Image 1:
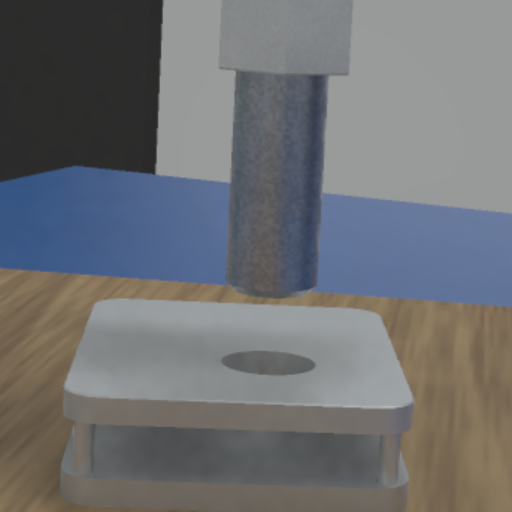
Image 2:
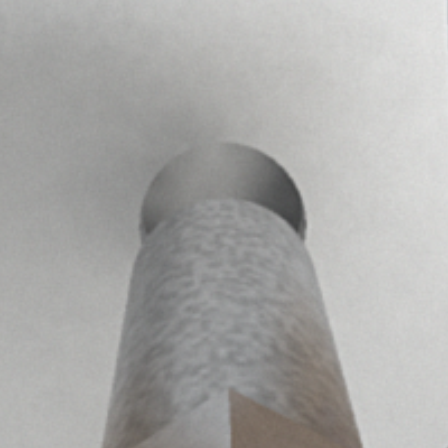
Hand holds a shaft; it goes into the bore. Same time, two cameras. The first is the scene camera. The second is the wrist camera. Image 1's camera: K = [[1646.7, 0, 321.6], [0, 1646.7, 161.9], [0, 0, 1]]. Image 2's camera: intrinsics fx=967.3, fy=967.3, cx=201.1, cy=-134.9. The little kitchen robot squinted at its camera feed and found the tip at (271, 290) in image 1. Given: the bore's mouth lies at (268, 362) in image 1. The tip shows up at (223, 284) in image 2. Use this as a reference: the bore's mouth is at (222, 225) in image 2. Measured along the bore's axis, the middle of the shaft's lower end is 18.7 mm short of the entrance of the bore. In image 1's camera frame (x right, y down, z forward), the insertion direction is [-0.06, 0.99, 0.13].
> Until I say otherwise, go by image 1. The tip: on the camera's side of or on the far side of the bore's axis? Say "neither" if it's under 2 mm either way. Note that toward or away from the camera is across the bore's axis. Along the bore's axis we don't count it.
neither
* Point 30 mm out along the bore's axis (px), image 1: (274, 245)
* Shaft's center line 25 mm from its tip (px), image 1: (276, 191)
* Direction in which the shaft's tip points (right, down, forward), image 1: [-0.06, 0.99, 0.13]
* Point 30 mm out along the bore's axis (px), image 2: (228, 328)
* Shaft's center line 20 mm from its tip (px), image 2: (227, 370)
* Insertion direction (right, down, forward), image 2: [0.00, -0.01, 1.00]
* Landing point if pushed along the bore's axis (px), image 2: (220, 226)
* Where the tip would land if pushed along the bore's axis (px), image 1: (267, 362)
